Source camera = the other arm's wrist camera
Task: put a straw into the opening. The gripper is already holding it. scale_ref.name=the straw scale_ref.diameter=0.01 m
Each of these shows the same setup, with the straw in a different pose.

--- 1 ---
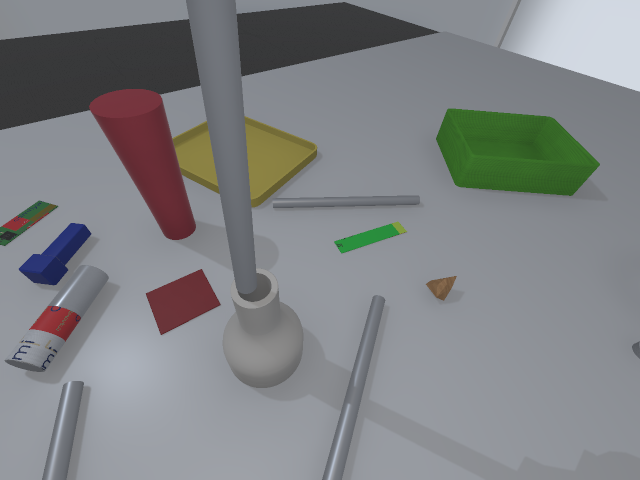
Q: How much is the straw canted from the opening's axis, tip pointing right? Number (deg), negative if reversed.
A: -2.9

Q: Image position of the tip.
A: (246, 284)

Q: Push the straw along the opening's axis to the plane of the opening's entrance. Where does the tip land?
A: (248, 291)

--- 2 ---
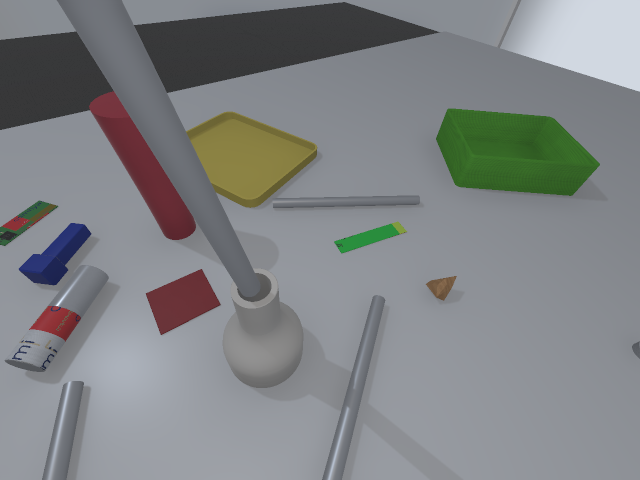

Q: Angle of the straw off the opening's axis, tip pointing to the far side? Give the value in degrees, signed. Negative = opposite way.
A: 2.4

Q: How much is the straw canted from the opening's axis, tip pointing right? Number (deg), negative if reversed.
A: 8.9

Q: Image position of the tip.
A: (250, 287)

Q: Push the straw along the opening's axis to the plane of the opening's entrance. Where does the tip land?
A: (251, 290)

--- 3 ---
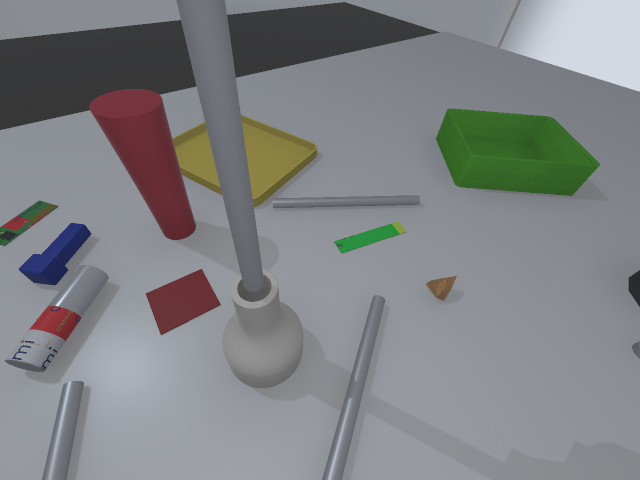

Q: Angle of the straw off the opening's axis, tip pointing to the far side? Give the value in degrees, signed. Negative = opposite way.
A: 0.0

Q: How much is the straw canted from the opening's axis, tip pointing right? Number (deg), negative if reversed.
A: 0.0

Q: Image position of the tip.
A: (253, 283)

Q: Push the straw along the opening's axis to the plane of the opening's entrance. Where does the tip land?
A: (254, 286)

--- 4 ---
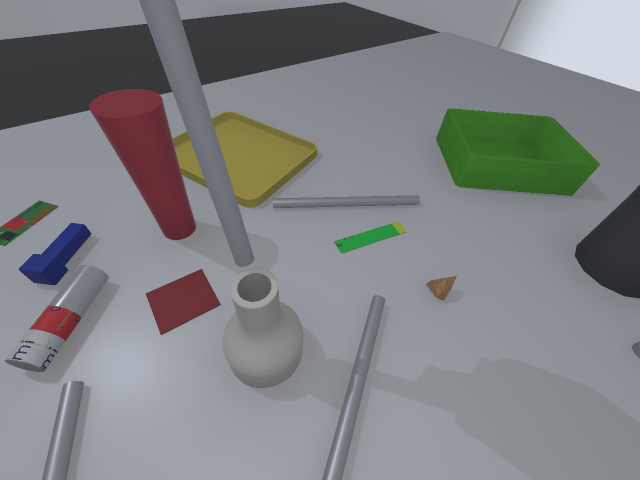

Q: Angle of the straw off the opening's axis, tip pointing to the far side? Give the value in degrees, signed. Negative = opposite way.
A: -11.6

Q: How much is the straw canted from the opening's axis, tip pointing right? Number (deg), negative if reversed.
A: 5.3

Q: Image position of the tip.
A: (244, 260)

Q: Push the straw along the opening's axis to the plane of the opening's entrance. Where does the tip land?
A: (245, 263)
